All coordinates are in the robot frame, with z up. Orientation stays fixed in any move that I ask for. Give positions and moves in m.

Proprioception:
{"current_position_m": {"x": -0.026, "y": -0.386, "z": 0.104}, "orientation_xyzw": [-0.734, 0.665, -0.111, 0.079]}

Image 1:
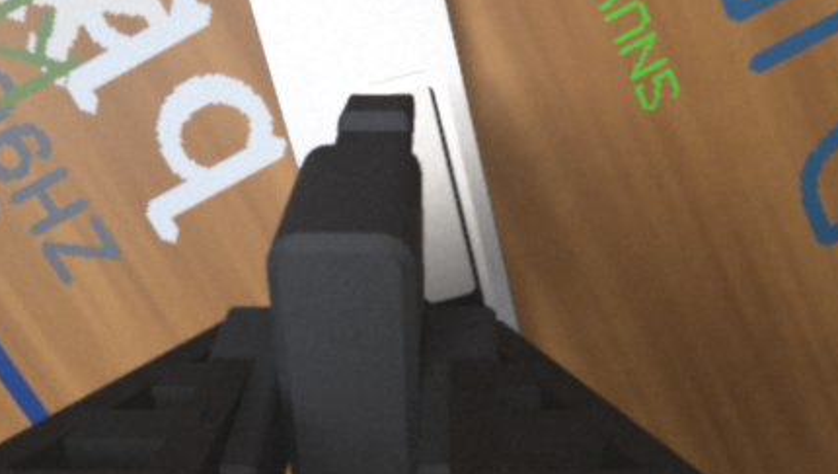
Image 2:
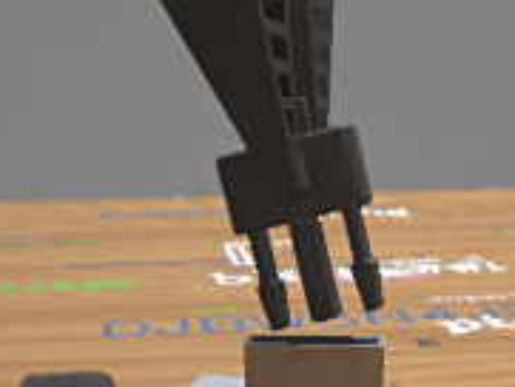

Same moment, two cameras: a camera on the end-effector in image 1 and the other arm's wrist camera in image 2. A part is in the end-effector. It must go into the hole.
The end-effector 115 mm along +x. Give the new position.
{"x": 0.089, "y": -0.386, "z": 0.104}
